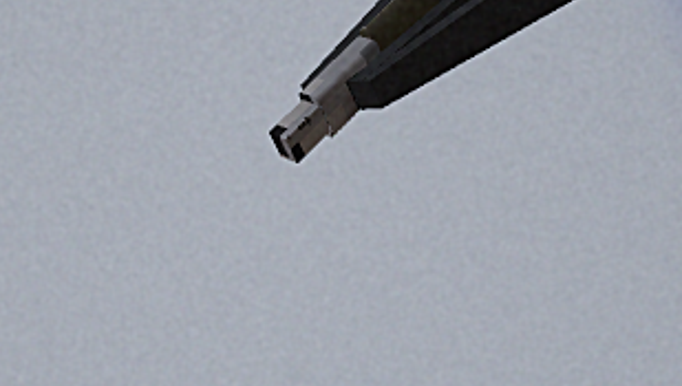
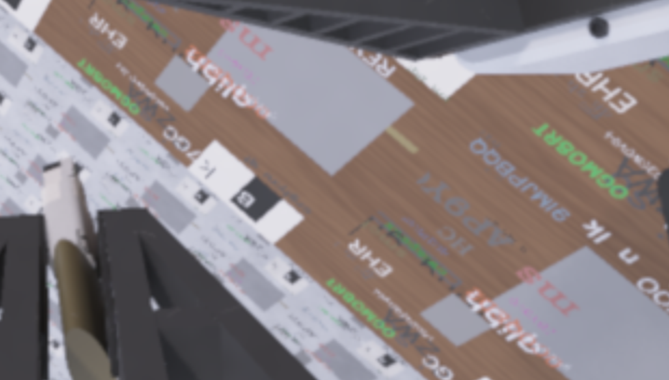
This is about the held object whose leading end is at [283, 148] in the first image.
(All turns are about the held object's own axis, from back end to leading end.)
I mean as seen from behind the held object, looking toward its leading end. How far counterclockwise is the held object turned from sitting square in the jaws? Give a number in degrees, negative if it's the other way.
17
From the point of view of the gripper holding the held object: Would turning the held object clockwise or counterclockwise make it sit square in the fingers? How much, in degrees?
17° clockwise
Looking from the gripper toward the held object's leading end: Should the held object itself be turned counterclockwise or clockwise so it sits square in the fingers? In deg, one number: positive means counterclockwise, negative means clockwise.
-17
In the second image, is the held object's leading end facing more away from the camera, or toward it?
Away
